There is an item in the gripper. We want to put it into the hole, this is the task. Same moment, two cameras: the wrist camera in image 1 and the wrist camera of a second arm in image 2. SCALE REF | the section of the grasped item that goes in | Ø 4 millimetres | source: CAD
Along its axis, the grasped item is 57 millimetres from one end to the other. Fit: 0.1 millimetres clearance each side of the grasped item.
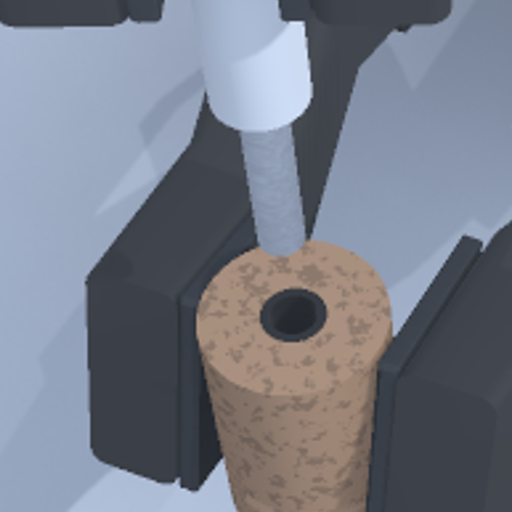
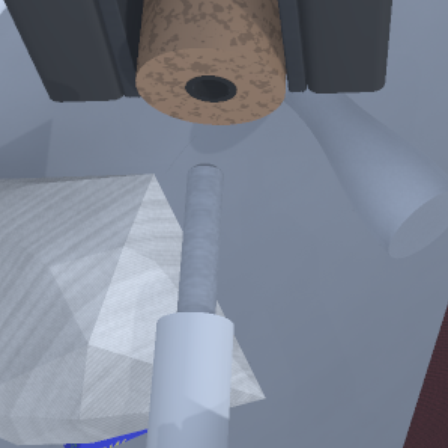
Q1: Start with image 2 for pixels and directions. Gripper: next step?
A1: It's lined up and straight, so guide it straight in.
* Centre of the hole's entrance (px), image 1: [293, 315]
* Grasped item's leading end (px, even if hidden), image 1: [282, 242]
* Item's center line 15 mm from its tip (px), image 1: [264, 120]
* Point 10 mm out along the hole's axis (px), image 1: [282, 243]
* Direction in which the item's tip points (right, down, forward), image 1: [0.01, 0.66, 0.75]
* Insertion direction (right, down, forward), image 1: [0.01, 0.66, 0.75]
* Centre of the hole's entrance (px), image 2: [211, 88]
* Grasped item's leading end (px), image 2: [206, 169]
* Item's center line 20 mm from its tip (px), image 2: [194, 343]
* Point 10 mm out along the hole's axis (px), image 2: [205, 166]
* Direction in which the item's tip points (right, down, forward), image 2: [-0.01, -0.90, 0.43]
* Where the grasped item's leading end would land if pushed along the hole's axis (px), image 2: [211, 89]
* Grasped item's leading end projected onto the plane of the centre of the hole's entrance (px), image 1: [293, 315]
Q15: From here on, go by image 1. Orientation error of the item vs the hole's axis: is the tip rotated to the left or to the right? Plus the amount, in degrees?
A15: 0°
